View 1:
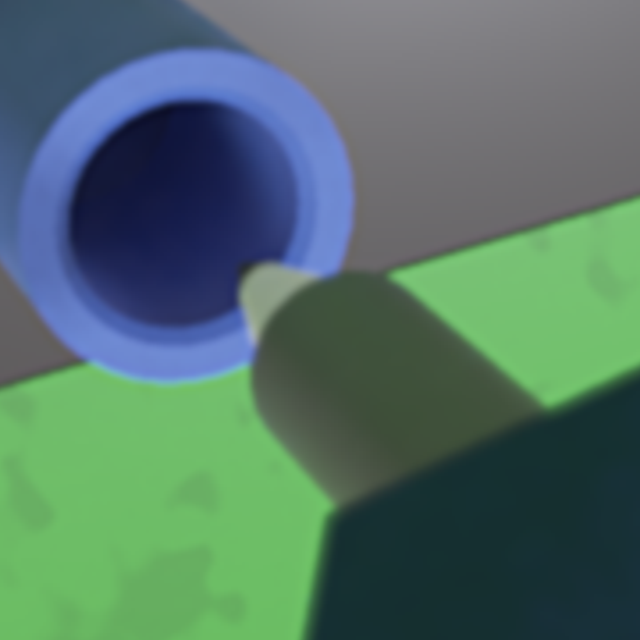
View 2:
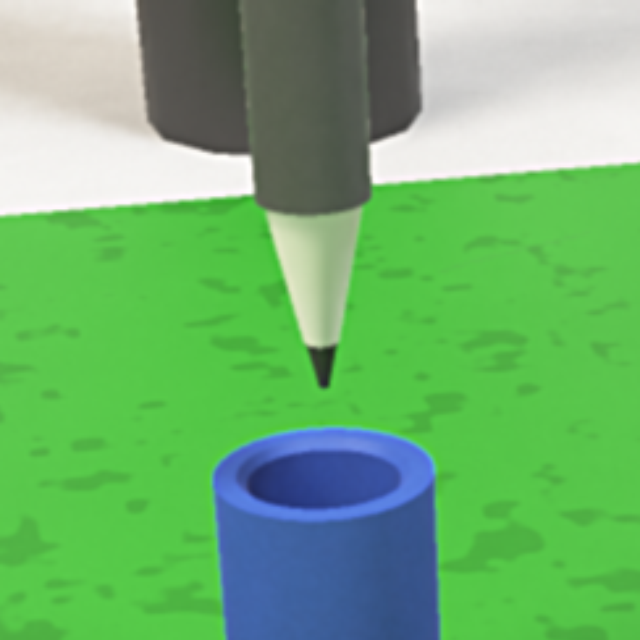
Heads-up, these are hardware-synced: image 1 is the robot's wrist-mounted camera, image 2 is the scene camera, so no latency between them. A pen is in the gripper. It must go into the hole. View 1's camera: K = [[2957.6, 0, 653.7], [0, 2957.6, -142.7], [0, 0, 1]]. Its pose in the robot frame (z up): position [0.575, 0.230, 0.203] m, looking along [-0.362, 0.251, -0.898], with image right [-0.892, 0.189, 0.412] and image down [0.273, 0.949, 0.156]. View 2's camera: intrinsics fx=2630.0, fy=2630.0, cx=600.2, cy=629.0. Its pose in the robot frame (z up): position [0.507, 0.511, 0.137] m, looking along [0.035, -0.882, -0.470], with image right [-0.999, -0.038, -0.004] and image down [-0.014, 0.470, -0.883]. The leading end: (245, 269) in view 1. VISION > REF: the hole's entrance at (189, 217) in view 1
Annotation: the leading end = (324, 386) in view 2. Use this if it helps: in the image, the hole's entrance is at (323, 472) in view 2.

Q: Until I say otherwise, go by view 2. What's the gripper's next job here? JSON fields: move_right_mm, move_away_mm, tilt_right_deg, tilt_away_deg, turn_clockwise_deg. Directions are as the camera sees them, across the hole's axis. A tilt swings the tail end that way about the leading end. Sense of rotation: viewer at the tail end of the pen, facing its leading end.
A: {"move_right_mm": -0.5, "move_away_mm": 1.0, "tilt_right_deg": 0, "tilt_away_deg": 0, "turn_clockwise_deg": 0}
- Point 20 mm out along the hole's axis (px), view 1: (289, 315)
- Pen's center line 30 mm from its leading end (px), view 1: (423, 442)
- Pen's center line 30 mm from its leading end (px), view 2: (305, 61)
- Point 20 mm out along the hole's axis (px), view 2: (311, 268)
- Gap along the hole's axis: 9.0 mm
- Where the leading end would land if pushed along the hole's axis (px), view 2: (329, 476)
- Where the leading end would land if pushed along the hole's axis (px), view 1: (202, 227)
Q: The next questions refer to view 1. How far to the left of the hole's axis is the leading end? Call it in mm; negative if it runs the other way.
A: -0.8
